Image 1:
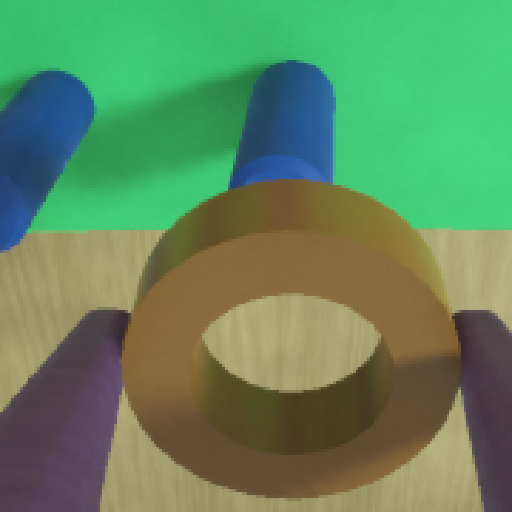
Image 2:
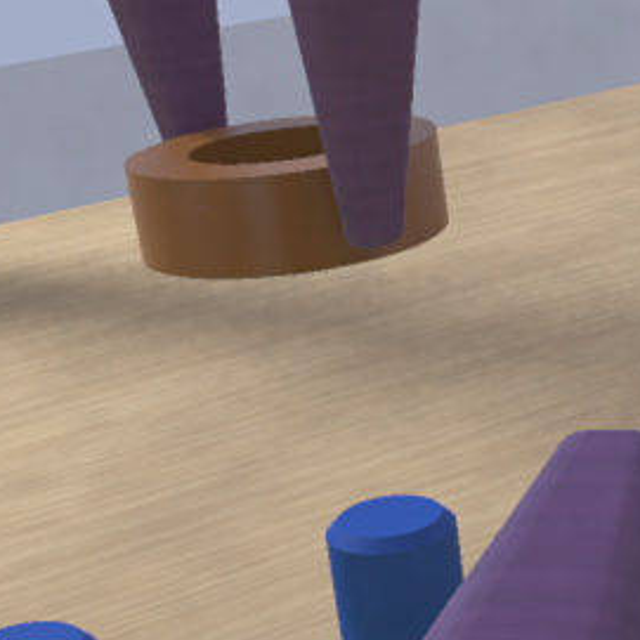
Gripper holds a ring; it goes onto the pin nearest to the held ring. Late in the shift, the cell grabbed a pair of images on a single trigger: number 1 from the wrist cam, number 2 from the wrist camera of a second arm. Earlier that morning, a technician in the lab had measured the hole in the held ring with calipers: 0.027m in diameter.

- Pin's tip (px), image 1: (278, 208)
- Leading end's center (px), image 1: (291, 318)
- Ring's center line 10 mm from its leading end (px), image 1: (291, 361)
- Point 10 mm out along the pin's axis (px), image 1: (274, 234)
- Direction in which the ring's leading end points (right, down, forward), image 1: [0.01, -0.60, 0.80]
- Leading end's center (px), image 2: (297, 239)
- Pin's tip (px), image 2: (389, 515)
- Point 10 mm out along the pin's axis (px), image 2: (381, 456)
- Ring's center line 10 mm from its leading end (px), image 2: (286, 172)
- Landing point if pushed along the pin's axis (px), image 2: (339, 518)
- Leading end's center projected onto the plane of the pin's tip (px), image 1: (303, 180)

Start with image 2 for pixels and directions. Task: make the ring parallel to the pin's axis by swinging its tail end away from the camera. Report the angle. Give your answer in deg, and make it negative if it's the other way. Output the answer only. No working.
-3

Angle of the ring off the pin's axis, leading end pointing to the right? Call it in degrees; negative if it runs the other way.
1

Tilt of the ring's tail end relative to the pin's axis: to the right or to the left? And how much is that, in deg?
1° left

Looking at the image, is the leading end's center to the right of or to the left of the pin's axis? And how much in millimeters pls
7.6 mm left

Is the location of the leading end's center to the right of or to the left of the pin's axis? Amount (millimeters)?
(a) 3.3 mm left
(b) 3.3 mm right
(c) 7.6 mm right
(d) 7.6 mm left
d
